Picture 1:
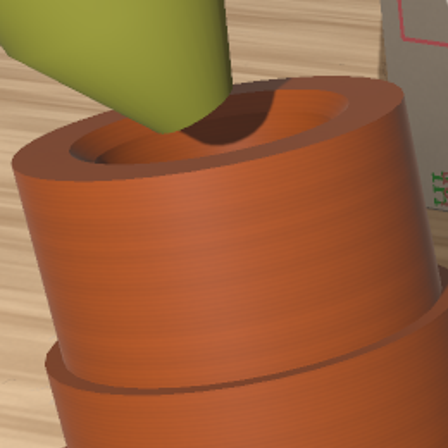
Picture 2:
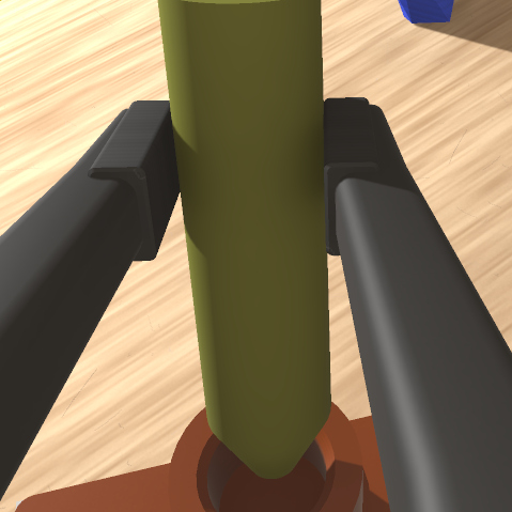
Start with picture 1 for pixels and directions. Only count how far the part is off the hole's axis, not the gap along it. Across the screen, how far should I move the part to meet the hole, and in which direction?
1.3 mm to the right
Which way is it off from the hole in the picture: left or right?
Left
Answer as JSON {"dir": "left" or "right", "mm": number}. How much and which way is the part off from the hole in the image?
{"dir": "left", "mm": 1.3}
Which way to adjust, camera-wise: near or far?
Near.
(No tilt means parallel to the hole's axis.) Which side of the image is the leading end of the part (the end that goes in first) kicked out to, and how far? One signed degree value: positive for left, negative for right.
-21°
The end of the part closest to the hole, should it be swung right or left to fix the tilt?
It should be swung left.
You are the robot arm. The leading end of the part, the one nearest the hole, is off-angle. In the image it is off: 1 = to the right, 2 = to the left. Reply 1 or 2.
1
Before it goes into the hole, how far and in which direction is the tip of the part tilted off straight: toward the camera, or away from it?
8° away from the camera
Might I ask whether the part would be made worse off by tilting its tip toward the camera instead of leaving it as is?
No
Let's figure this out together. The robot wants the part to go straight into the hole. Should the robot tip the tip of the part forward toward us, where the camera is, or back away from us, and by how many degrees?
Forward toward us, 8 degrees.
